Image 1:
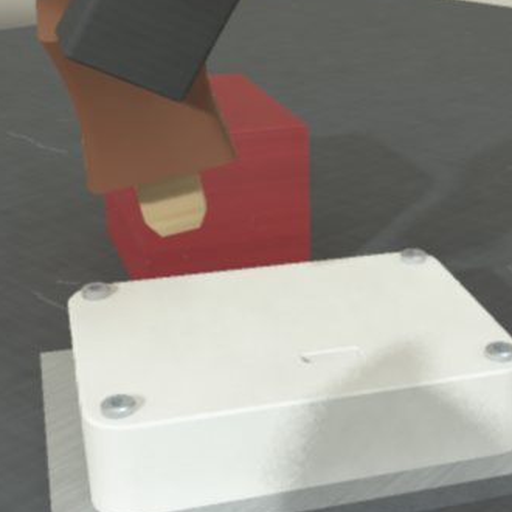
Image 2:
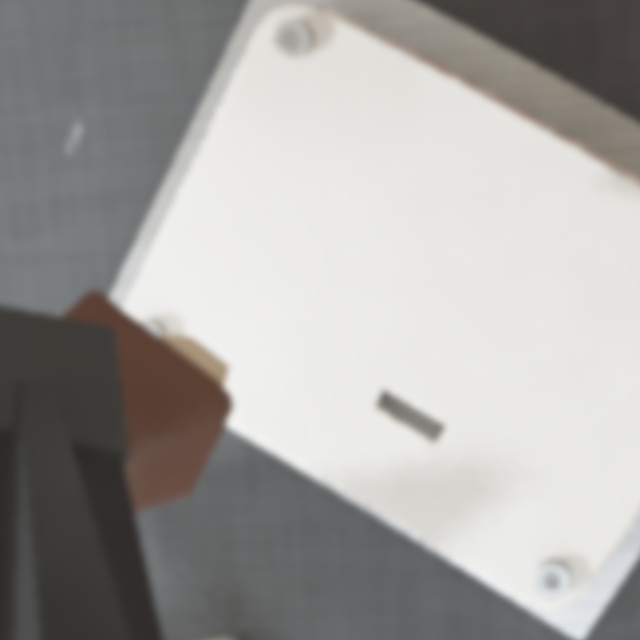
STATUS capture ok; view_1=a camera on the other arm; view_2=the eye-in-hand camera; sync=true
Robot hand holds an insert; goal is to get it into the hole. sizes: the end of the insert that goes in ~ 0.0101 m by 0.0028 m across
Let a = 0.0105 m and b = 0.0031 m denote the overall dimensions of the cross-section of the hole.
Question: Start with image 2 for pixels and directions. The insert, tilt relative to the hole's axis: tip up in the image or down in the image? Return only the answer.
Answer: Up

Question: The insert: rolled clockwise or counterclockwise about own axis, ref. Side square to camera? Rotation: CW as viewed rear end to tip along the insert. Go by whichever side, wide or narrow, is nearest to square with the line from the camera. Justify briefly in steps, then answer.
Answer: Across its tip, its midline runs from [188, 339] to [228, 370]
Square to the camera, that would run from [195, 332] to [221, 378]
So it's rolled about 29° counterclockwise
=> Counterclockwise

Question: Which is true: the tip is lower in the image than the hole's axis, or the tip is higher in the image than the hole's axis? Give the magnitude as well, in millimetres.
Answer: Higher, 11.4 mm

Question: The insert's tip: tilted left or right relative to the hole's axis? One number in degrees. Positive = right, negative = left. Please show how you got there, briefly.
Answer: Tip at [208, 355]
10 mm back along its center line: [164, 379]
If it were straight, that would be at [185, 371]
The difference has a component of 22.6 px left
At about 8.16 px/mm, that's 22.6 / 8.16 = 2.8 mm
Its rear end leans asin(2.8 / 10) = 16° that way, so its tip points right
=> +16

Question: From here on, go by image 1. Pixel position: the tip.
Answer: [180, 228]

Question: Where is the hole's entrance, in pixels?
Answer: [331, 354]

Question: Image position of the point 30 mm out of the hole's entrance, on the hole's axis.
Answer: [330, 196]

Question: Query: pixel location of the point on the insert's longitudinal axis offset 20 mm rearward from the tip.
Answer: [152, 126]

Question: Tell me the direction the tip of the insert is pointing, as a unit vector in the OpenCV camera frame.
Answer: [0.08, 0.77, 0.63]

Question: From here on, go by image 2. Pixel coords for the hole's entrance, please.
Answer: [410, 416]

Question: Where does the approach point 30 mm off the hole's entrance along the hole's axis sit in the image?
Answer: [376, 473]

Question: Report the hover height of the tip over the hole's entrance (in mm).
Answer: 26.4 mm

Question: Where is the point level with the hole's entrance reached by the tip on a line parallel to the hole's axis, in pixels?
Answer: [258, 319]

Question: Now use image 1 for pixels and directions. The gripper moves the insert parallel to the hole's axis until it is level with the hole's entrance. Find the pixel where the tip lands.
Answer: [188, 371]
